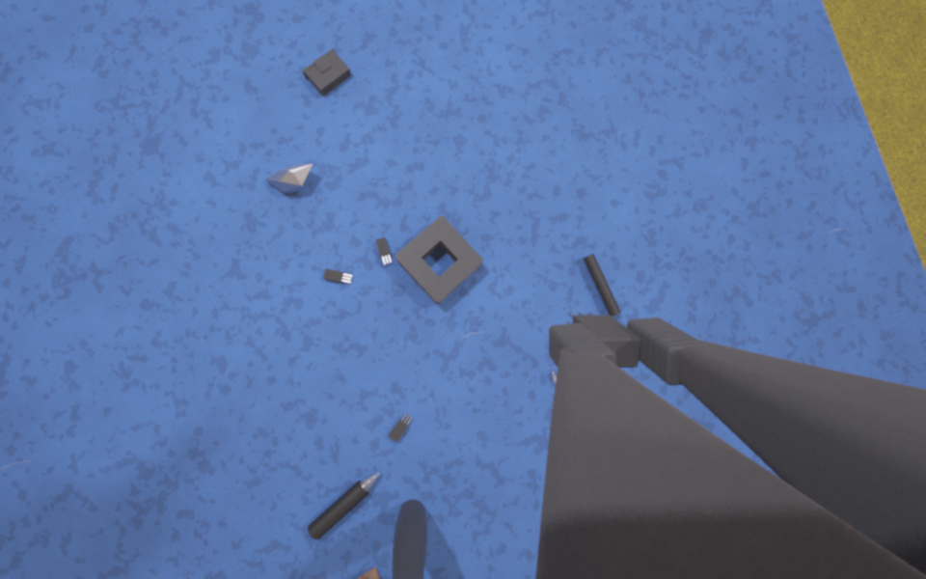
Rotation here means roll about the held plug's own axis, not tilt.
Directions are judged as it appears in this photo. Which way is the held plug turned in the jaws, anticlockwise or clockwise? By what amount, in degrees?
5° clockwise

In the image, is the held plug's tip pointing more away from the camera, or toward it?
away
